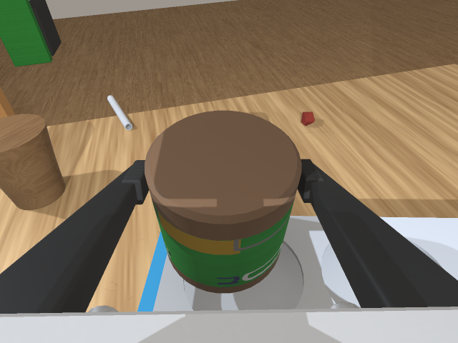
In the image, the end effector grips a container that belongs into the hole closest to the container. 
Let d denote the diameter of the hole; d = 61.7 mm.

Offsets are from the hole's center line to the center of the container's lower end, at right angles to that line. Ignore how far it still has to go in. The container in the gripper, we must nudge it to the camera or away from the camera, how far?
To the camera, 14.9 mm.
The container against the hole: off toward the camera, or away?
away
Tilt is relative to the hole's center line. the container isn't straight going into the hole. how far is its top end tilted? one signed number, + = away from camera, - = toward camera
-8°
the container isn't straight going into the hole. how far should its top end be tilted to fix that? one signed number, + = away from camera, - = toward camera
+8°
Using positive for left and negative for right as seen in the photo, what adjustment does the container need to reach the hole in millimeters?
-8.8 mm
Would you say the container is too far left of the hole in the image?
Yes
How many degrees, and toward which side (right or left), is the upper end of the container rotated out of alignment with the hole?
3° to the right
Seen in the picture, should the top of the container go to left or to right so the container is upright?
left
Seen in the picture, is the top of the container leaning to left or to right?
right
